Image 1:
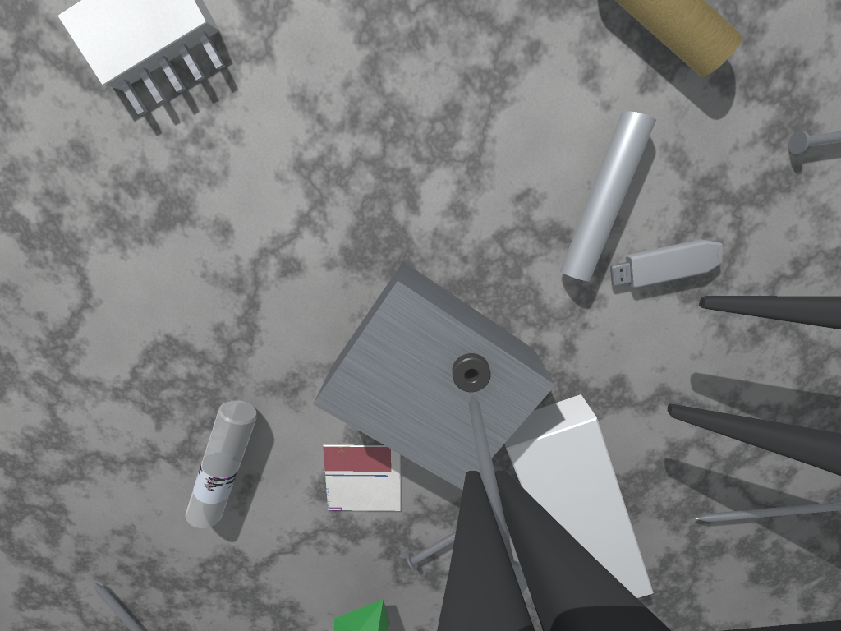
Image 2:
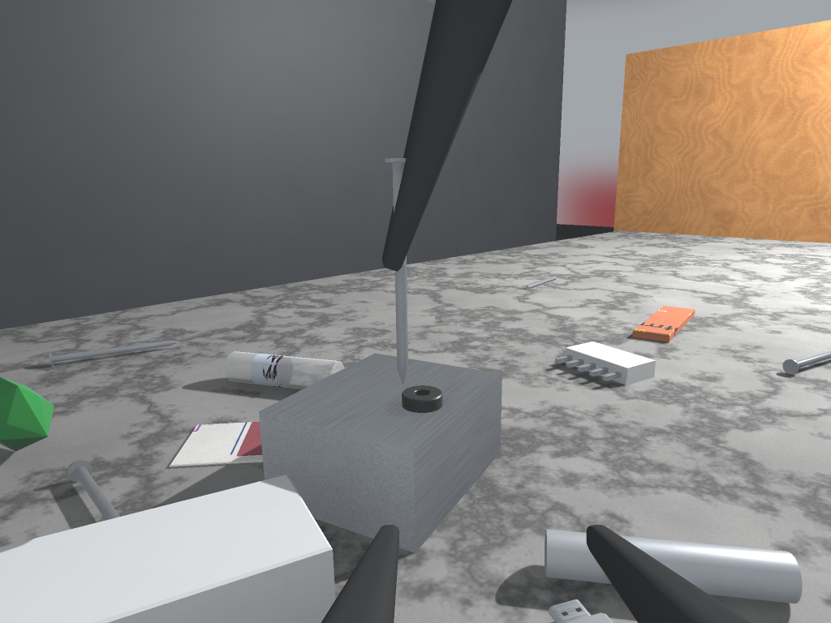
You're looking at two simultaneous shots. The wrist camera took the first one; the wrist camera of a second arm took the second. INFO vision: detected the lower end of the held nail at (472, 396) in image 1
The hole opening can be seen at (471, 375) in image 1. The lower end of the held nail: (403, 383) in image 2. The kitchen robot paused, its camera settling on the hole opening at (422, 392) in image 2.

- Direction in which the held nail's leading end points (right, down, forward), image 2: [0.01, 0.97, 0.24]
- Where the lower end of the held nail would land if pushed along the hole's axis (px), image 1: (471, 391)
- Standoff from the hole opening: 3 mm
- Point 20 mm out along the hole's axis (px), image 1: (478, 407)
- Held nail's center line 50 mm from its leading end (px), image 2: (399, 221)

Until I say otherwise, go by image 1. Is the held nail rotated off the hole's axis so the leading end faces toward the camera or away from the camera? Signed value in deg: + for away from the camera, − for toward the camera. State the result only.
0
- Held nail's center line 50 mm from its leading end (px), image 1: (494, 508)

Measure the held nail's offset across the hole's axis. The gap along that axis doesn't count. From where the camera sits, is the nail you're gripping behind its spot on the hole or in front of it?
Behind

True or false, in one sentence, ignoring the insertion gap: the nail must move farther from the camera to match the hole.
False, it must not move farther from the camera.
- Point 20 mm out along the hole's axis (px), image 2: (421, 331)
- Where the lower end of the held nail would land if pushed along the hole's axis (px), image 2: (403, 393)
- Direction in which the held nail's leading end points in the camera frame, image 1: [0.00, -0.31, 0.95]

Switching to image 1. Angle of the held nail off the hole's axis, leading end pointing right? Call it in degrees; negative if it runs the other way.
0

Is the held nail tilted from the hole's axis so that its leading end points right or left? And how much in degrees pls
0°

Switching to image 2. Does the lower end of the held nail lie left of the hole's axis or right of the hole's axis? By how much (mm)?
Left, 6 mm

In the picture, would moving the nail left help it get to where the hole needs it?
No
